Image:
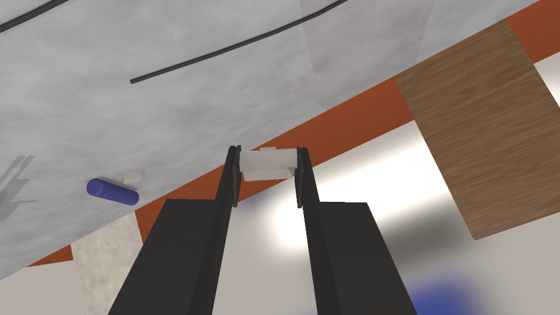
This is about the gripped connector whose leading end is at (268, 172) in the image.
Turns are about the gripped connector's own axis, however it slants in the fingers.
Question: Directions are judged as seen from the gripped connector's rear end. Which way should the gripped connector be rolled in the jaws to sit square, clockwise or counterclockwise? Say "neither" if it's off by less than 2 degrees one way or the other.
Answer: clockwise

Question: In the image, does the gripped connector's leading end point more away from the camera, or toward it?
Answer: away

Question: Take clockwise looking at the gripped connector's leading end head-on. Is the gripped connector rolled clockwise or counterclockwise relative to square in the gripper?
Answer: clockwise

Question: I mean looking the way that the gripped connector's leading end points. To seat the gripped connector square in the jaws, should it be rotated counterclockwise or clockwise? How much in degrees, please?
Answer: clockwise, 4.8 degrees

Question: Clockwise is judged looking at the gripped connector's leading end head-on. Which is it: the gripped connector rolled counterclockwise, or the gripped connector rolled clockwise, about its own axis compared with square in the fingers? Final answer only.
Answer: clockwise
